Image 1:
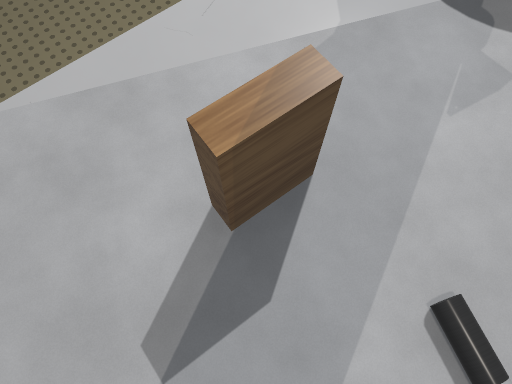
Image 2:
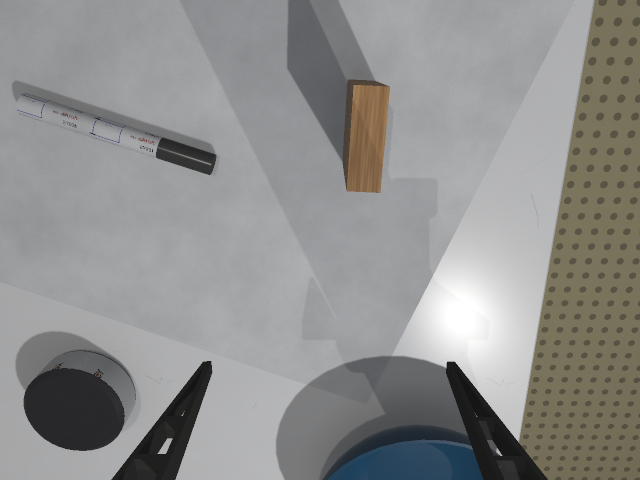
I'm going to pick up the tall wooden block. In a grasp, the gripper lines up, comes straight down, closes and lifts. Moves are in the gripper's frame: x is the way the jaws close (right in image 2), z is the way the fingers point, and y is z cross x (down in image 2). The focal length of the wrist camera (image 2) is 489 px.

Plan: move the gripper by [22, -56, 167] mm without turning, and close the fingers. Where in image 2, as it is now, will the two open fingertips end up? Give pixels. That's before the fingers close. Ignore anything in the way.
[298, 136] and [428, 135]

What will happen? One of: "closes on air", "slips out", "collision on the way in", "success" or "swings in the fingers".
success

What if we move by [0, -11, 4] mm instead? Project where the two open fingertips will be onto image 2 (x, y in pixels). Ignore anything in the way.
[210, 333] and [445, 333]

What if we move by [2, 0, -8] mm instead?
[211, 380] and [456, 381]

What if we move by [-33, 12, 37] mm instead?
[158, 339] and [348, 339]

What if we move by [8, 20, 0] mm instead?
[237, 412] and [463, 413]

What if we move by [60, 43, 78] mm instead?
[365, 349] and [521, 349]

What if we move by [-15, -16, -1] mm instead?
[163, 328] and [406, 328]
